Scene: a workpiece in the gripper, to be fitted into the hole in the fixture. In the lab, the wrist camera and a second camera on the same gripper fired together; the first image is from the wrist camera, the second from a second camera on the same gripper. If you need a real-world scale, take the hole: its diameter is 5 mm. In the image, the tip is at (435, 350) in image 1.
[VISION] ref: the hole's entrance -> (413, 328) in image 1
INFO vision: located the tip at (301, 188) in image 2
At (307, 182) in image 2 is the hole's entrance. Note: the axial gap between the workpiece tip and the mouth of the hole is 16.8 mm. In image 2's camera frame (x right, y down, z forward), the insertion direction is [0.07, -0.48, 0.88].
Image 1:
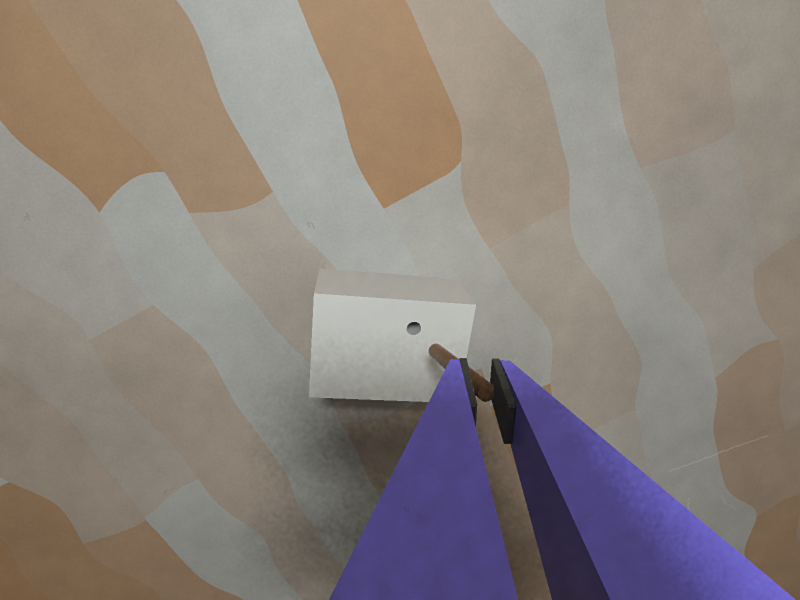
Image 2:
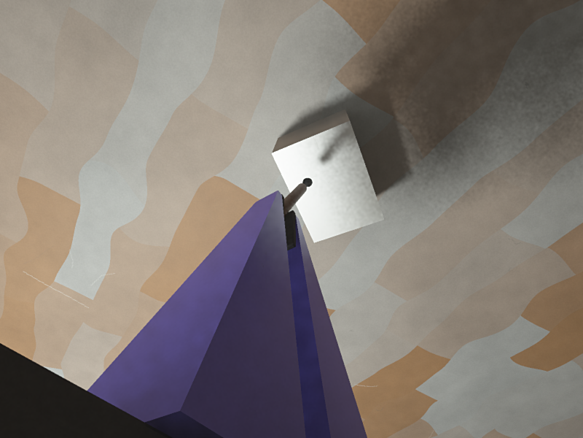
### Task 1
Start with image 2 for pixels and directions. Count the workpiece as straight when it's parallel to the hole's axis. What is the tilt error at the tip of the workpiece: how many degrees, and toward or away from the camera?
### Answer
5° away from the camera
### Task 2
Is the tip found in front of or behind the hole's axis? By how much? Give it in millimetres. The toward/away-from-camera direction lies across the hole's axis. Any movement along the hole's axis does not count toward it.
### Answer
3.8 mm in front
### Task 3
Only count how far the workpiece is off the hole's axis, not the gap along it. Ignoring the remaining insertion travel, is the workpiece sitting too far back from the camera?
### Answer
No.
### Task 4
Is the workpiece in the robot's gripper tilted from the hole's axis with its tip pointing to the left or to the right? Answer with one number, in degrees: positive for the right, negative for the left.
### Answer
14
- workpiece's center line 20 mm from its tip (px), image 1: (463, 373)
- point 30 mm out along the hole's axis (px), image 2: (305, 209)
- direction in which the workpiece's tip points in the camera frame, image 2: [0.30, -0.37, 0.88]
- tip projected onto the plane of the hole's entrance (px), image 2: (303, 174)
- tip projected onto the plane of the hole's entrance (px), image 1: (426, 328)
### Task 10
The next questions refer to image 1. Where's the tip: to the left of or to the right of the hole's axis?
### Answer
right
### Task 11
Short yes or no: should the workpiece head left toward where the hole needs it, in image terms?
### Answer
Yes
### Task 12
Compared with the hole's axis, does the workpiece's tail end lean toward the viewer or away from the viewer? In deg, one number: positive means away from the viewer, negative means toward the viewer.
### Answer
-5
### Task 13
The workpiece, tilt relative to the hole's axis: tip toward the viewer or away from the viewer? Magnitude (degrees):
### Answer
5 degrees away
